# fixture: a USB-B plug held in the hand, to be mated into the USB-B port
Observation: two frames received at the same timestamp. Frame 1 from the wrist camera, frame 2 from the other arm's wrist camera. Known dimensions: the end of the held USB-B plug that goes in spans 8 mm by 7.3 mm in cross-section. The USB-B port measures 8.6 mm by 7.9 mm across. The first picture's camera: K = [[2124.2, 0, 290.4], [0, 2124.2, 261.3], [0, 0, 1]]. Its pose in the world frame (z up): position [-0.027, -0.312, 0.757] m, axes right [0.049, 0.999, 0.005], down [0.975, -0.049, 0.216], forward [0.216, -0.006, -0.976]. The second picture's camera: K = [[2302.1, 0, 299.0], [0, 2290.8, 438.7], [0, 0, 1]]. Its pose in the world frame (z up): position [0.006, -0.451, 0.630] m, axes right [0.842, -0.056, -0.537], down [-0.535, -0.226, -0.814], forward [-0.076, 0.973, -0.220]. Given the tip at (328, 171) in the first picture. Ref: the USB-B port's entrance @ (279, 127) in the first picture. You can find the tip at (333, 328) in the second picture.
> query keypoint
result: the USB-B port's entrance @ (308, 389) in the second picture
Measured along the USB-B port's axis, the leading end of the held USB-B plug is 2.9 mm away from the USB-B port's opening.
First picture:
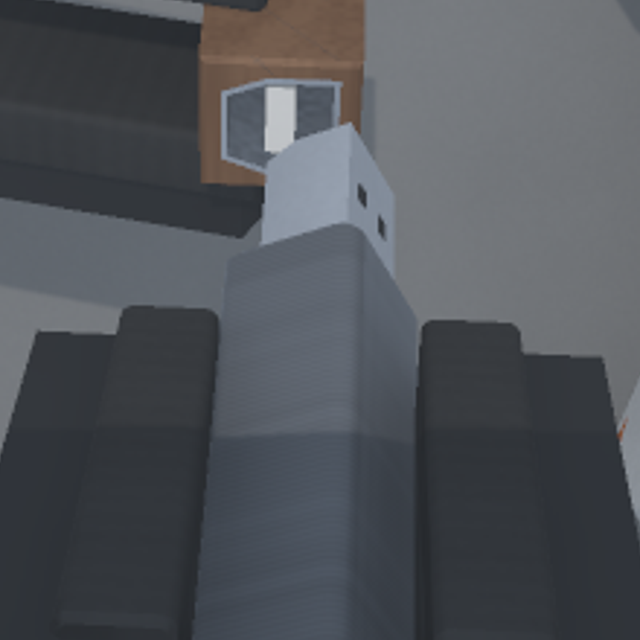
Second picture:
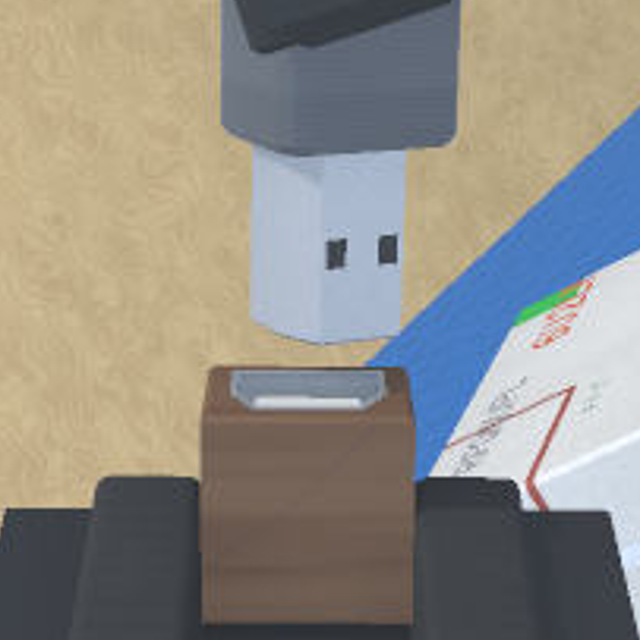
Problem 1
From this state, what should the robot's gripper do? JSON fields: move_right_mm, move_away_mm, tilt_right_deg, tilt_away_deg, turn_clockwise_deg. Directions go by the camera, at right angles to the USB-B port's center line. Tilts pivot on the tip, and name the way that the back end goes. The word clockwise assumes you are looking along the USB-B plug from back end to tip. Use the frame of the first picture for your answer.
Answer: {"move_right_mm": -3.7, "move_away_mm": -1.5, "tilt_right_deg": 0, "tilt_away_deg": -1, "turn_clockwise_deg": 26}
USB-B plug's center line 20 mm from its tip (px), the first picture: (318, 375)
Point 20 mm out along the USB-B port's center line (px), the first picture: (268, 323)
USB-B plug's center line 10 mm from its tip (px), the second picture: (336, 171)
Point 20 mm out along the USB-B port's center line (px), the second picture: (309, 63)
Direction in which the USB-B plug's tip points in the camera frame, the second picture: [-0.02, 0.95, 0.30]
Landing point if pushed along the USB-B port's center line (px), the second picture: (332, 374)
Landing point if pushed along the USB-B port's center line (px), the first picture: (328, 145)
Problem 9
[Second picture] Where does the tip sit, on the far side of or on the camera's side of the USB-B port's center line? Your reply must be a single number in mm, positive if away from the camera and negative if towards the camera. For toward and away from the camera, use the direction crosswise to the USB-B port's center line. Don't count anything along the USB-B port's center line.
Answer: 3.7
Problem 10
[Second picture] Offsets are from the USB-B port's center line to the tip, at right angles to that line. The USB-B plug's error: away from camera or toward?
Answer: Away from the camera.
